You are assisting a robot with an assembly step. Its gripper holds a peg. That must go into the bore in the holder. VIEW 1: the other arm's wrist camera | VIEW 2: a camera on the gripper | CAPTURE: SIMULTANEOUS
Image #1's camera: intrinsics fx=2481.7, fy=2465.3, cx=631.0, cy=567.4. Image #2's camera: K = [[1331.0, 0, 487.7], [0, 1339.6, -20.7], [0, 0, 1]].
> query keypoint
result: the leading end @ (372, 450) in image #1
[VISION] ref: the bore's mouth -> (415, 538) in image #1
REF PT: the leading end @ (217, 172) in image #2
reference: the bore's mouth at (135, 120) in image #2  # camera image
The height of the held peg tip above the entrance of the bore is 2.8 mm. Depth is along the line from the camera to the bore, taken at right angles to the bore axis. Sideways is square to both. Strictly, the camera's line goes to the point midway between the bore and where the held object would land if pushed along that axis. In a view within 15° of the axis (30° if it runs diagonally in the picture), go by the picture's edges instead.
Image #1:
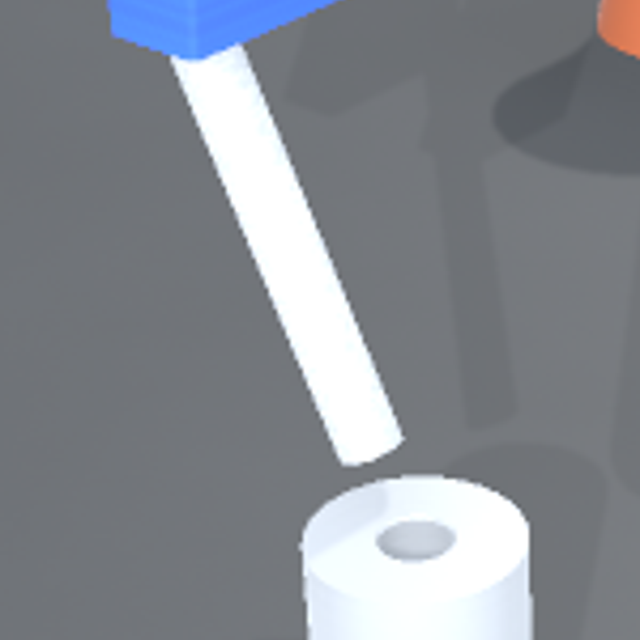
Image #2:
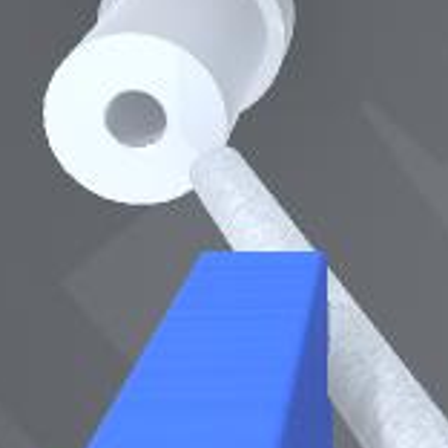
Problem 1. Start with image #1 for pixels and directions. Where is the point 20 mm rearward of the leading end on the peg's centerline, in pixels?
(274, 215)
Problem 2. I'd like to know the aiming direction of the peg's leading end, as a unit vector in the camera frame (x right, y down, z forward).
[0.34, 0.88, 0.33]
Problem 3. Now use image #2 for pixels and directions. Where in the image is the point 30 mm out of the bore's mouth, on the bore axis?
(36, 271)
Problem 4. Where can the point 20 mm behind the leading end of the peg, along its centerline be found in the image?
(279, 259)
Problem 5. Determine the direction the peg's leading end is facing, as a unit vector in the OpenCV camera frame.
[-0.43, -0.23, 0.87]
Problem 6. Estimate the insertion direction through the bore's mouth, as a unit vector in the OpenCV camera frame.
[-0.01, -0.27, 0.96]
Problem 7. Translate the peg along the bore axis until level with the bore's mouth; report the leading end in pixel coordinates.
(222, 160)
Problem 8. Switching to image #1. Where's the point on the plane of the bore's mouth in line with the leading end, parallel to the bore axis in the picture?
(373, 479)
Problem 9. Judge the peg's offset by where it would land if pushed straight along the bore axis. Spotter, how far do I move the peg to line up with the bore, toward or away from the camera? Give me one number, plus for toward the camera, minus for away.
+8.6 mm
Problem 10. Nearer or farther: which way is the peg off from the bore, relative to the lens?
Farther
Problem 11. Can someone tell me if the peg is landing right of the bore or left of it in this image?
It's landing left of it.
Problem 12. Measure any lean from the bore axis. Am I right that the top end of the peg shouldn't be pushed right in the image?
No
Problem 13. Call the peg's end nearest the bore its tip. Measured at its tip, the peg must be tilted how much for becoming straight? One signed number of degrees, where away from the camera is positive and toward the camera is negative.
+17°
